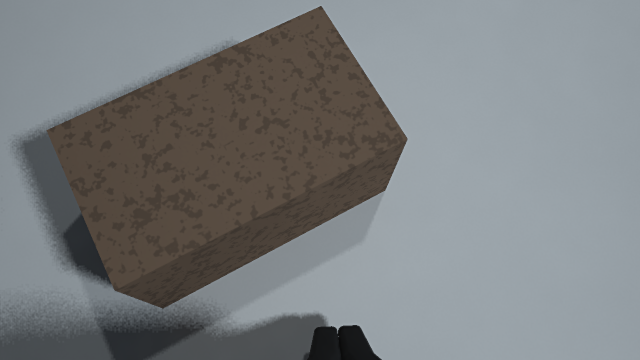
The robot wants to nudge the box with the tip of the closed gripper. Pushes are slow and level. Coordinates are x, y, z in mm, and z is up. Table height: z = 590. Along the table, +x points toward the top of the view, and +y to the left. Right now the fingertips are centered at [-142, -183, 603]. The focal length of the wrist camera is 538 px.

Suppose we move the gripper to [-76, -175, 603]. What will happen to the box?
It slides, and turns counterclockwise by about 35° (seen from above).
